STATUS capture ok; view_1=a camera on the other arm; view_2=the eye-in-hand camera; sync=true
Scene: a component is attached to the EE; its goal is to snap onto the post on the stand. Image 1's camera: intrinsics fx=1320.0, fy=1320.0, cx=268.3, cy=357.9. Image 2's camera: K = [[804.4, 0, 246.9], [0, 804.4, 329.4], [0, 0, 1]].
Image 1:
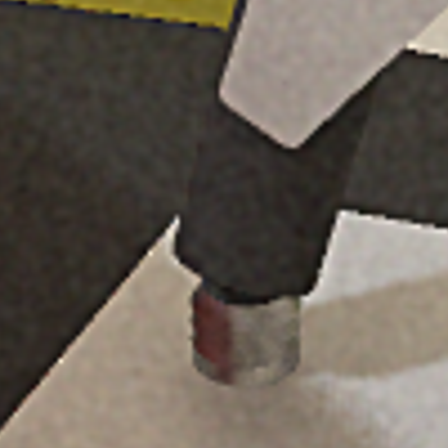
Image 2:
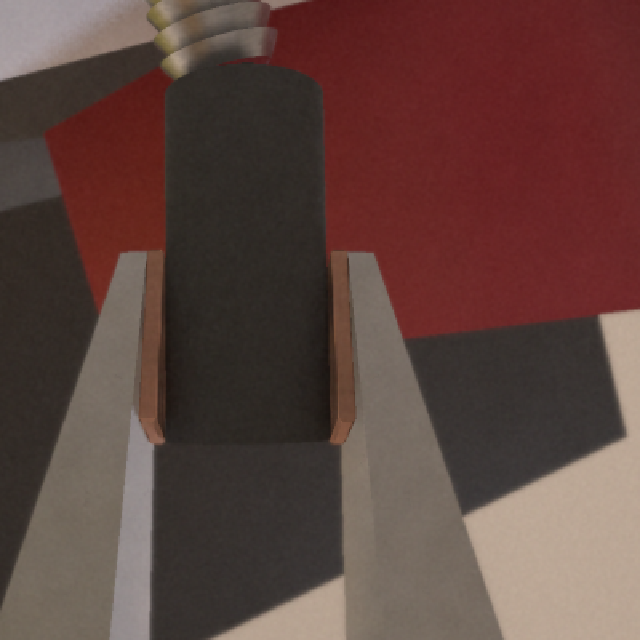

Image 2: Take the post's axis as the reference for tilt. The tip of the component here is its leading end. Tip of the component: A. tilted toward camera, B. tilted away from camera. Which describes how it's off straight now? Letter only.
B

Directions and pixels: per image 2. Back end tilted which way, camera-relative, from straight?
Toward the camera.
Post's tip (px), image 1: (246, 282)
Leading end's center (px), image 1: (243, 267)
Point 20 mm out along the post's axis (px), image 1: (246, 156)
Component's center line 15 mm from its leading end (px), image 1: (272, 167)
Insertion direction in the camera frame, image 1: [-0.01, 0.82, 0.58]
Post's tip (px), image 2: (225, 72)
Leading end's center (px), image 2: (244, 95)
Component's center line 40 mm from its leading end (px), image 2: (248, 394)
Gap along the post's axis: 0.0035 m
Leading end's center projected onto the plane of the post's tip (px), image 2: (236, 69)
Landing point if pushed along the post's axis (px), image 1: (243, 288)

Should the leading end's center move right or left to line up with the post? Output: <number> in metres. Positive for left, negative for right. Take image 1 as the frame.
-0.0004
